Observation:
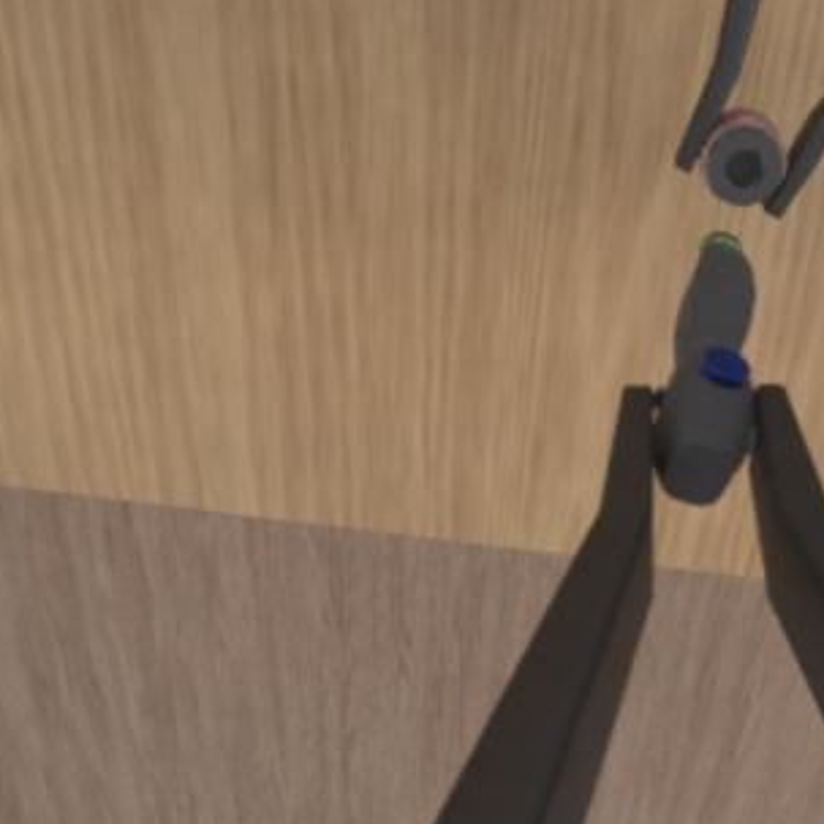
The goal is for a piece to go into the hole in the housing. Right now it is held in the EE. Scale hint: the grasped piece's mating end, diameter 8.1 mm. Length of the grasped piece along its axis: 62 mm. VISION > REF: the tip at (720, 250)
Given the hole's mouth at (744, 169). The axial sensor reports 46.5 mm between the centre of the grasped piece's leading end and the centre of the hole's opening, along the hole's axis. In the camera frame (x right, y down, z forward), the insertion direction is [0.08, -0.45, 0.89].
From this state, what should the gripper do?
Swing the piece's back end 4° right and 10° toward the top of the picture, pivoting on its tip. Move the piece 6.6 mm right and 5.3 mm toward the top of the picture. Then slide it straight in.

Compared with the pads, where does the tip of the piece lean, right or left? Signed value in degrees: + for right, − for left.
6
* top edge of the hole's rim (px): (746, 149)
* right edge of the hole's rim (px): (764, 169)
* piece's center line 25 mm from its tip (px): (713, 321)
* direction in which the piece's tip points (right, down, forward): [0.15, -0.60, 0.79]
